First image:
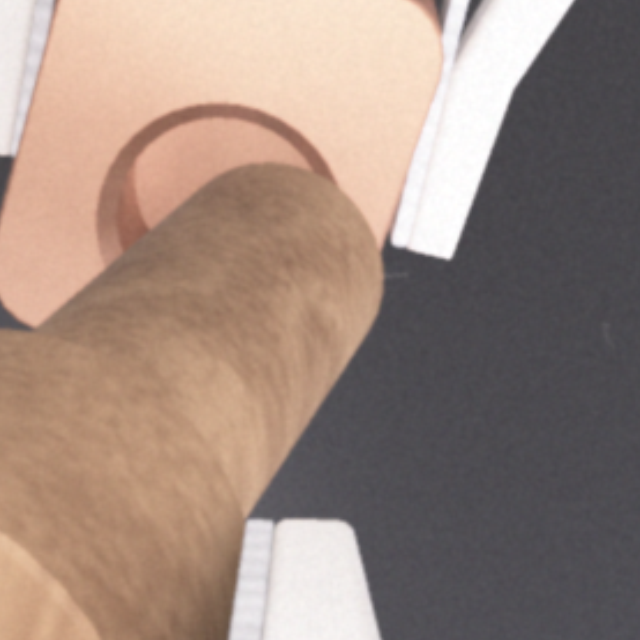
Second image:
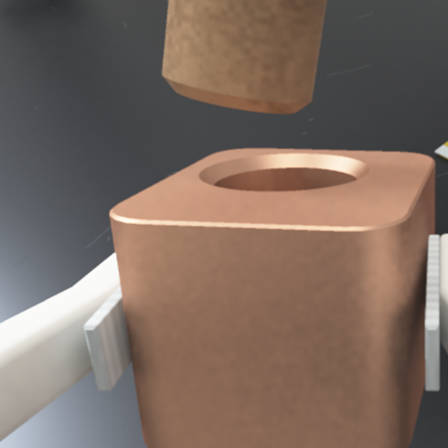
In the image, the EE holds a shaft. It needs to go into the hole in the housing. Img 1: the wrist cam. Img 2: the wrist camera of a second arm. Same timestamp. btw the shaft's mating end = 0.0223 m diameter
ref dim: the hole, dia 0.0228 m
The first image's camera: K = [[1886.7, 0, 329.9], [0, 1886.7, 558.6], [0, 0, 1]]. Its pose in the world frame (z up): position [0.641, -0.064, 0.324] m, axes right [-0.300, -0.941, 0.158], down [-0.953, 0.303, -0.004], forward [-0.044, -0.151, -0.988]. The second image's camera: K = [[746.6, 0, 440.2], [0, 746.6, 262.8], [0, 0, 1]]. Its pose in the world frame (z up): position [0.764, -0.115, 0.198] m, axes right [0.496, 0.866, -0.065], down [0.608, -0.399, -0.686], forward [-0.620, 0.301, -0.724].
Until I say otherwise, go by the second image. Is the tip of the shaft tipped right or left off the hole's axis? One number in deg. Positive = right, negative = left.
-12
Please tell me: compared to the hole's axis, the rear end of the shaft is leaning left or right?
right
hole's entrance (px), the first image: (221, 229)
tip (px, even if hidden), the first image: (279, 266)
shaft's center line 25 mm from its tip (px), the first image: (212, 342)
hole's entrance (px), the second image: (286, 170)
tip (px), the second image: (237, 100)
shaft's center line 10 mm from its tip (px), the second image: (245, 33)
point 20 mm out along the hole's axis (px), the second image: (277, 40)
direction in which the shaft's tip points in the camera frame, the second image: [-0.20, 0.93, 0.29]
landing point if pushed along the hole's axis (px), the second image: (243, 171)
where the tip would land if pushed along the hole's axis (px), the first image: (283, 237)
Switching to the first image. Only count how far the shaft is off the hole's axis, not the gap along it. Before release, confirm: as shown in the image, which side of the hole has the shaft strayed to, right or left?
Right
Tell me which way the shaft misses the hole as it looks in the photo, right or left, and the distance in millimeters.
Right, 7 millimeters
